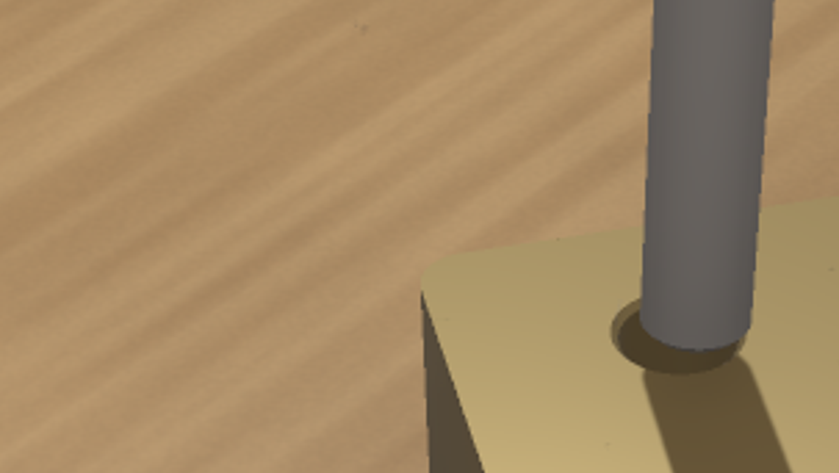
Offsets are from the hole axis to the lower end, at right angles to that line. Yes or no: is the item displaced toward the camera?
Yes
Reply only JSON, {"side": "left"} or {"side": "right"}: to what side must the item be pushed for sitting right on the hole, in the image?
{"side": "left"}
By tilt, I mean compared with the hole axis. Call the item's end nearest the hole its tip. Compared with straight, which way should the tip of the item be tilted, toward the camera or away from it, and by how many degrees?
Away from the camera, 4°
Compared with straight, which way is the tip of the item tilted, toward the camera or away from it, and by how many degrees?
Toward the camera, 4°
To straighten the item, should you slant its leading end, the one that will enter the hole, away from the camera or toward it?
away
